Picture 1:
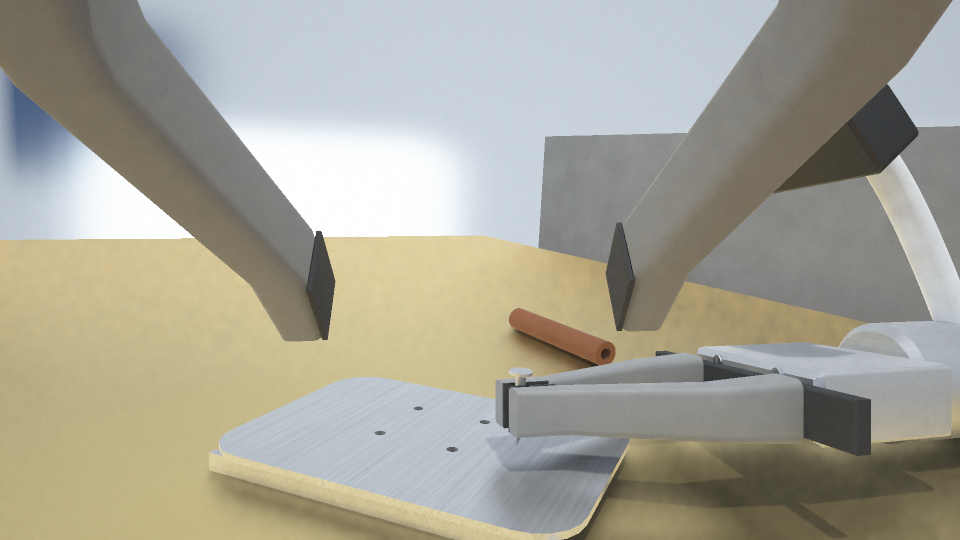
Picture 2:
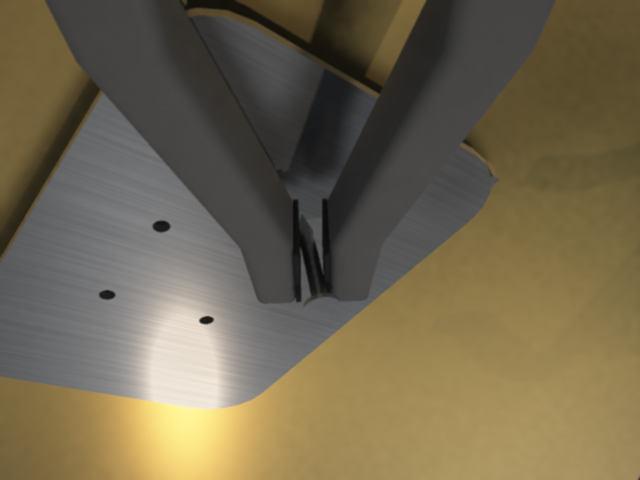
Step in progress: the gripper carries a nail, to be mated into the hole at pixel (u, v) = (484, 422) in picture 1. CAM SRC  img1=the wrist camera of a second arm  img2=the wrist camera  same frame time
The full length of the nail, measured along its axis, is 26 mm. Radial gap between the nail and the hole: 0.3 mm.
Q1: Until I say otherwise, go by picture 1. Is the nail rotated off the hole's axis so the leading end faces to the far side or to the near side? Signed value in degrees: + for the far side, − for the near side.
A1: 0
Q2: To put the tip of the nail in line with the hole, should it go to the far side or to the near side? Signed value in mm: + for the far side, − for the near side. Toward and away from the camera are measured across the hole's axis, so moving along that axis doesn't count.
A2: 30
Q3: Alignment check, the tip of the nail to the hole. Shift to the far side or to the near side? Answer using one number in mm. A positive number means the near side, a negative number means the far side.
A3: -30
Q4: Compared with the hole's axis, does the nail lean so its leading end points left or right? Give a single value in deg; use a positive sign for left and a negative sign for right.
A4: 0
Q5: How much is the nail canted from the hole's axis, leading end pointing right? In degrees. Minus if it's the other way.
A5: 0
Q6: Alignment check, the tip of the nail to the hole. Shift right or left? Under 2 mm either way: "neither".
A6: Left
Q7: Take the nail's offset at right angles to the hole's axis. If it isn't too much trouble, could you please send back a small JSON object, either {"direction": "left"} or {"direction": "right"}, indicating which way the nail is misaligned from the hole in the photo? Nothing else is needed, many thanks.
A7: {"direction": "right"}
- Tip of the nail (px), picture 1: (516,444)
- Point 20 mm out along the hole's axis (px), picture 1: (487,372)
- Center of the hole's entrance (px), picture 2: (161,226)
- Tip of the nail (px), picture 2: (301,215)
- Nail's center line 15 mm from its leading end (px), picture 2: (312,265)
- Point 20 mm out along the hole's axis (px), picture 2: (163,295)
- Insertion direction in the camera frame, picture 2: [-0.18, -0.75, 0.64]
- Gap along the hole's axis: 4 mm
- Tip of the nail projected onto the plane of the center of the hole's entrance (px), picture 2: (298,201)
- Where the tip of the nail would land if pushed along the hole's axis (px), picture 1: (516,457)
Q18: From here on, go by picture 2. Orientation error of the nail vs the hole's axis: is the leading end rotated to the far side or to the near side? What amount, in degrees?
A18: 0°
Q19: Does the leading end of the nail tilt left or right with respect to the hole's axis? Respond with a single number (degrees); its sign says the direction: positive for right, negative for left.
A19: 0
